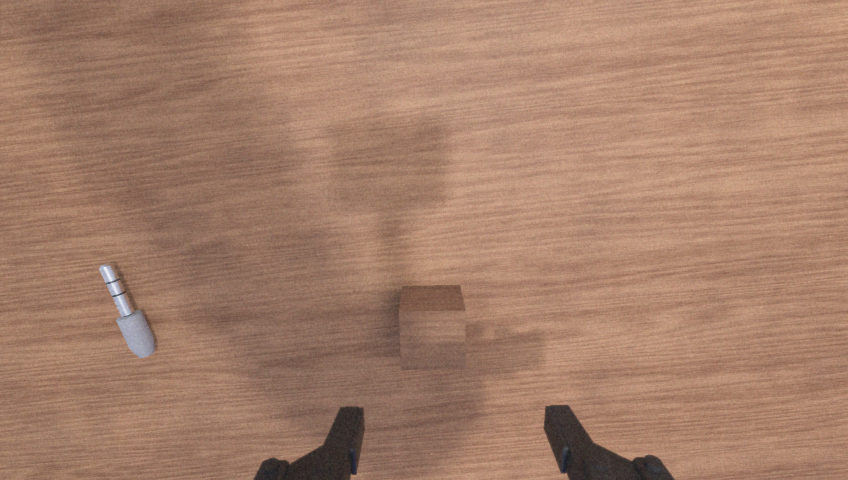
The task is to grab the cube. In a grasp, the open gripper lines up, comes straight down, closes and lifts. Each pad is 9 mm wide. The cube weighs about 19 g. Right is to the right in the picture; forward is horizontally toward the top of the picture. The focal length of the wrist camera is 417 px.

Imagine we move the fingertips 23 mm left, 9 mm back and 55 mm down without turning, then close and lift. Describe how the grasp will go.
The fingers miss it, and close on air.
